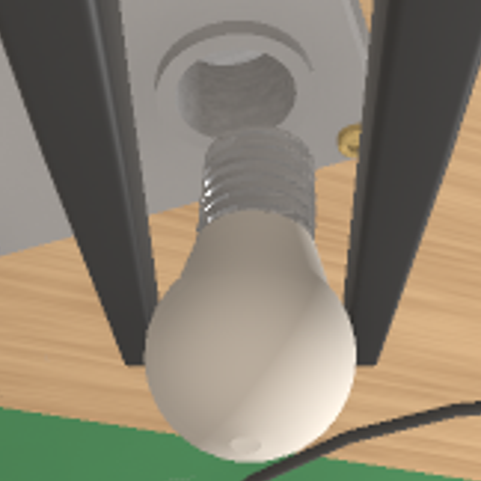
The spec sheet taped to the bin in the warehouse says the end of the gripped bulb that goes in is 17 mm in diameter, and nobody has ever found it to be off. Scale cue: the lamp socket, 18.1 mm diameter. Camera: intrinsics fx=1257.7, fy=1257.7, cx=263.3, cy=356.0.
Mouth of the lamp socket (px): (235,96)
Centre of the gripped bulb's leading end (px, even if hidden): (259,163)
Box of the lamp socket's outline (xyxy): [174, 49, 295, 140]
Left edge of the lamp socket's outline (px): (175,103)
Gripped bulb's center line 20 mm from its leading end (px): (254,268)
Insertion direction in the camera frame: [-0.09, -0.81, 0.57]
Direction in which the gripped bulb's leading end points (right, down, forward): [0.03, -0.81, 0.58]
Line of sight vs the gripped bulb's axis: 46°
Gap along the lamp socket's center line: 9.0 mm
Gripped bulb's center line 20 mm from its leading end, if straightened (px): (271,268)
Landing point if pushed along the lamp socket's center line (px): (254,120)
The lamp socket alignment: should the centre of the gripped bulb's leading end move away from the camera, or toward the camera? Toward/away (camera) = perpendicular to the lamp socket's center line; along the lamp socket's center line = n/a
Toward
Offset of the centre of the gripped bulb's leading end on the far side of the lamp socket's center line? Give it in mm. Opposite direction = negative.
5.3
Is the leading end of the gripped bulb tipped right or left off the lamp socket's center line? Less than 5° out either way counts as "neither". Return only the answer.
Right
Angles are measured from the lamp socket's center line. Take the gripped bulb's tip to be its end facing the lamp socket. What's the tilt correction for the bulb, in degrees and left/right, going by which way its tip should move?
7° left
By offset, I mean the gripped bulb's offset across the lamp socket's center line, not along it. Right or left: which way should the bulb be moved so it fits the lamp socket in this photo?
left
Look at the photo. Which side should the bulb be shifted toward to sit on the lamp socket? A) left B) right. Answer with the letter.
A
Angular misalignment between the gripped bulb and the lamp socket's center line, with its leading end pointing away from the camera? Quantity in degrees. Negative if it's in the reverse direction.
1
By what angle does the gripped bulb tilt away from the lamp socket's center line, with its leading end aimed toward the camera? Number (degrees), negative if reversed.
-1
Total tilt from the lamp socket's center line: 7°
